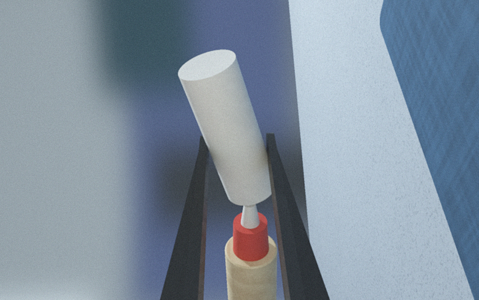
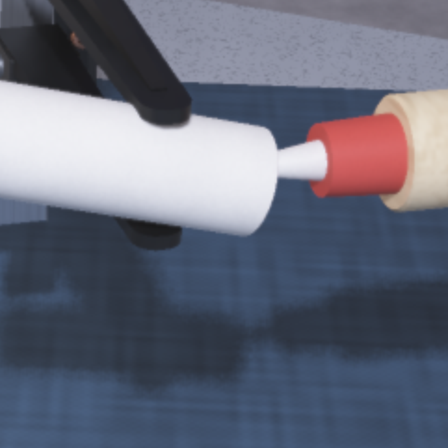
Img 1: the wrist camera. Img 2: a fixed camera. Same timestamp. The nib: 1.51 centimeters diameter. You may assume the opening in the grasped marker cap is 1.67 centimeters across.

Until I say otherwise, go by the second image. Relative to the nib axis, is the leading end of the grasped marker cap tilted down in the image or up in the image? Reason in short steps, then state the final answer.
Leading end at [253, 182]
30 mm back along its center line: [102, 156]
If it were straight, that would be at [95, 197]
The difference has a component of 39.7 px up in the image
At about 5.64 px/mm, that's 39.7 / 5.64 = 7.0 mm
Its back end leans asin(7.0 / 30) = 13° that way, so its leading end points down in the image
So: Down

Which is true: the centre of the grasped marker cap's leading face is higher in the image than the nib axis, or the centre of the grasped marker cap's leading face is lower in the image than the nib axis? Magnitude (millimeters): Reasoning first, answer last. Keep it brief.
Leading end at [253, 182], nib at [270, 165]
Gap along the axis ≈ 4.6 mm
Pushed straight on, it lands at [276, 179]
Its miss has a component of 15.1 px down in the image
Scale that way ≈ 5.49 px/mm
Offset = 15.1 / 5.49 = 2.8 mm
So: Lower, 2.8 mm

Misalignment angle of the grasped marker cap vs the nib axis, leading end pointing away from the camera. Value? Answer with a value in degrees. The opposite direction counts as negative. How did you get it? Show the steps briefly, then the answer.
If it were straight, the grasped marker cap would be seen about 70° from end-on
It's seen about 65° from end-on
Its back end leans 70 - 65 = 5° toward the camera, so its leading end points away from the camera
So: 5

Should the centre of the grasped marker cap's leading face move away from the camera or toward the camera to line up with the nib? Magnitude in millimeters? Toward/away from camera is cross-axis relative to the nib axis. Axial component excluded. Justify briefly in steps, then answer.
The second image: leading end at [253, 182], nib at [270, 165]
The first image: leading end at [251, 188], nib at [249, 203]
Let g be the gap along the axis, d the offset away from the second image's camera, and s the offset downward in the second image
s ≈ 2.7 mm
In the second image it looks 3.3 mm out along the axis: 0.94 g + 0.35 d = 3.3
In the first image it looks 6.0 mm out along the axis: 0.77 g - 0.56 d + 0.31 s = 6.0
Solving: g = 4.6 mm, d = -2.9 mm
So: Away, 2.9 mm
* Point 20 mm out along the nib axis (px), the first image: [248, 161]
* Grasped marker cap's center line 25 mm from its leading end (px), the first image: [233, 137]
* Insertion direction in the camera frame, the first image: [0.03, 0.83, 0.55]
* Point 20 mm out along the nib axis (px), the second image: [166, 175]
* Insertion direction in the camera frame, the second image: [0.98, -0.12, 0.19]
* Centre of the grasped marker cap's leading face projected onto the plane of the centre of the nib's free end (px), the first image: [252, 197]
